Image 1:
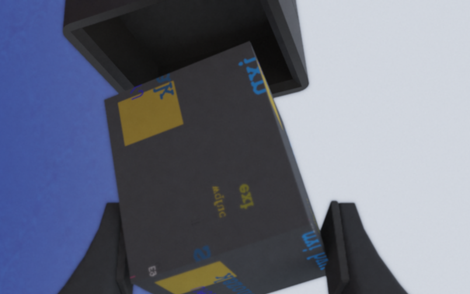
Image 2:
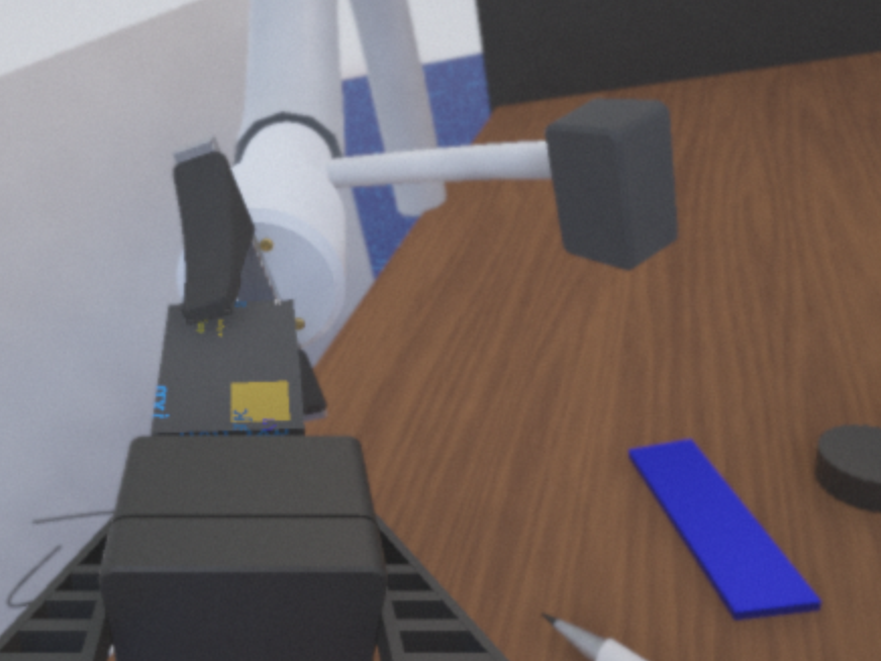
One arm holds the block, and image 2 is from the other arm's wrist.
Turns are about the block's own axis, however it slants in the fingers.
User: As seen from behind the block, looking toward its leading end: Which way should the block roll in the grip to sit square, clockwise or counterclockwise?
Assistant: clockwise
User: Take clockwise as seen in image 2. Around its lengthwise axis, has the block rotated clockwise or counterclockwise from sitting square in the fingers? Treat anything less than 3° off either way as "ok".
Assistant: clockwise
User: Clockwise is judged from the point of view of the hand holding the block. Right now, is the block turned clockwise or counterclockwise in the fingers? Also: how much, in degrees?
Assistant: 18.8° counterclockwise
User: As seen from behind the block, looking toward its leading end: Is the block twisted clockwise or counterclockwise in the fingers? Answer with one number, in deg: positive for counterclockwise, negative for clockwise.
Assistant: 18.8
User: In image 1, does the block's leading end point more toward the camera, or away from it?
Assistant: away
